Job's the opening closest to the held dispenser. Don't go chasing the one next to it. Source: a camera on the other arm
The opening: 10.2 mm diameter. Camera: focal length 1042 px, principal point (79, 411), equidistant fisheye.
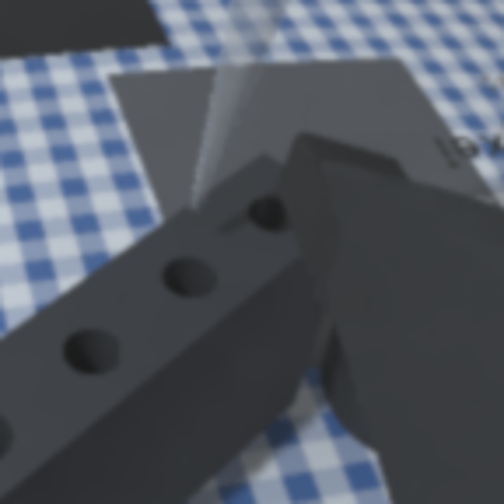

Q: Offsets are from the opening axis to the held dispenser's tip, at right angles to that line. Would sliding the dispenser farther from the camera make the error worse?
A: Yes
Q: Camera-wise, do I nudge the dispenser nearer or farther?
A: nearer
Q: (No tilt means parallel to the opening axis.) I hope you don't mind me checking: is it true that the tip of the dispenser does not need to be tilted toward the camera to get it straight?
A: Yes
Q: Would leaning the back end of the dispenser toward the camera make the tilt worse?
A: No
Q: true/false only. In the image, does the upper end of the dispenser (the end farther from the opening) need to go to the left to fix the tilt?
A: true
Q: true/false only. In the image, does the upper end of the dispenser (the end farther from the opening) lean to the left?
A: false
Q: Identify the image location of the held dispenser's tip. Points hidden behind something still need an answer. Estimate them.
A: (196, 208)
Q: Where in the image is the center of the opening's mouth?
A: (189, 277)
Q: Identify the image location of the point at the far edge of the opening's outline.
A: (192, 257)
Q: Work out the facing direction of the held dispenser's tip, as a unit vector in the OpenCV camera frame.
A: [-0.17, 0.65, 0.74]
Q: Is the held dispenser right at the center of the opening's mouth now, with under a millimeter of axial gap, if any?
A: No
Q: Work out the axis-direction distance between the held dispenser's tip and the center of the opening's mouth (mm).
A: 11
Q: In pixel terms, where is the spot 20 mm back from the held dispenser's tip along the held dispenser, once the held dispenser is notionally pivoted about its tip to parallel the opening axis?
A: (209, 119)
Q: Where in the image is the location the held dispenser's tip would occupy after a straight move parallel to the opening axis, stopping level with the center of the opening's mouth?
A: (189, 250)
